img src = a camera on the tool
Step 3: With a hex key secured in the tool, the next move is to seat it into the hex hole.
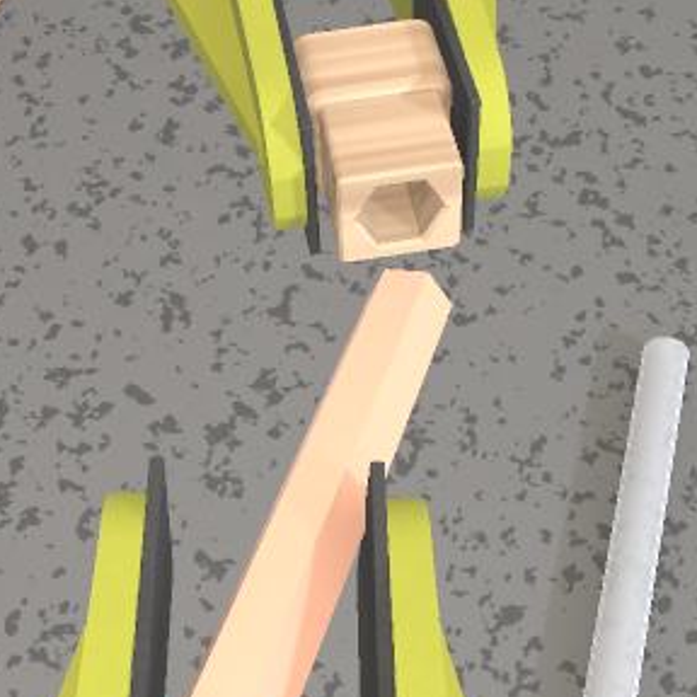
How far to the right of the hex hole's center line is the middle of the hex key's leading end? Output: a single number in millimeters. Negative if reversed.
-1.3
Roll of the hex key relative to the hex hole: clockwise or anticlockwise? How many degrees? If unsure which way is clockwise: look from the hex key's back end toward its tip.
Anticlockwise, 6°
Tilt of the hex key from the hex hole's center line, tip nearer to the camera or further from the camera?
Further
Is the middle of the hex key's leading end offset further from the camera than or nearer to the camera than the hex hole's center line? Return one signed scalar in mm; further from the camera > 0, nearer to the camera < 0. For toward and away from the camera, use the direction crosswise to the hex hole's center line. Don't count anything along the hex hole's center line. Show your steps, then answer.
Tip at (411, 298), hex hole at (400, 215)
Gap along the axis ≈ 7.4 mm
Pushed straight in, it lands at (397, 249)
Its miss has a component of 31.6 px further from the camera
Scale that way ≈ 6.72 px/mm
Offset = 31.6 / 6.72 = 4.7 mm
Answer: +4.7
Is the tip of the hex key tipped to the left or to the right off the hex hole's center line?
Right
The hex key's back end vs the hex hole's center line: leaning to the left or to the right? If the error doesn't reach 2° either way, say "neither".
Left
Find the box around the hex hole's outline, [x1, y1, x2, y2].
[359, 183, 441, 246]
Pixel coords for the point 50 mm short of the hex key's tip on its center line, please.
(255, 666)
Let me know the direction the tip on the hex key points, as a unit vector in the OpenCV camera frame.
[0.31, -0.69, 0.65]
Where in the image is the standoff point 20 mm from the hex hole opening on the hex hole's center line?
(440, 354)
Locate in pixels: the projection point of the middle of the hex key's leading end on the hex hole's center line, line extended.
(414, 264)
